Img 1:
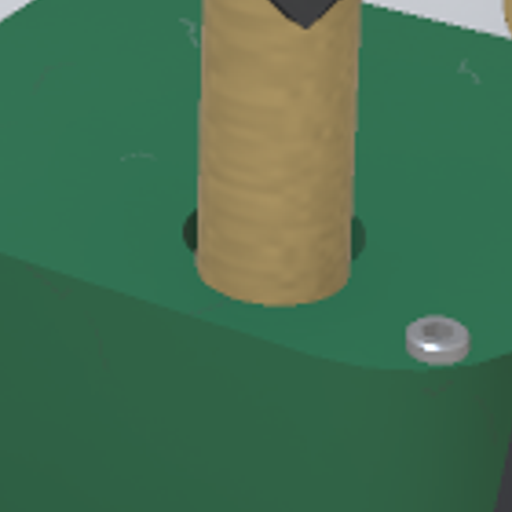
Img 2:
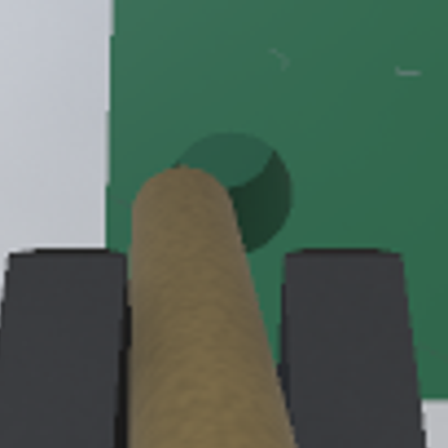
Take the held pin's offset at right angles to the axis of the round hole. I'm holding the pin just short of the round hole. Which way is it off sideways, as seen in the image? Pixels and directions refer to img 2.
Left.
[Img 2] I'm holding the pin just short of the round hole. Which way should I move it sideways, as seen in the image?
Right.
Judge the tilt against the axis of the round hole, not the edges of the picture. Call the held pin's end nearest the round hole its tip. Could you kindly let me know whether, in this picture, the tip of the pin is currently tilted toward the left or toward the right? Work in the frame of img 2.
The tip is tilted toward the left.
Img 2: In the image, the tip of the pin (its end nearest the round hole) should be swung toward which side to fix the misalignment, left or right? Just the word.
right
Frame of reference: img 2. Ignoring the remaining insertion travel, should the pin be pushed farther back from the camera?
No.
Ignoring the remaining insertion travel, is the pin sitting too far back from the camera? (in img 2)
Yes.
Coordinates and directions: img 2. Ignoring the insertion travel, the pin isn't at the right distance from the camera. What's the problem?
It's too far from the camera.
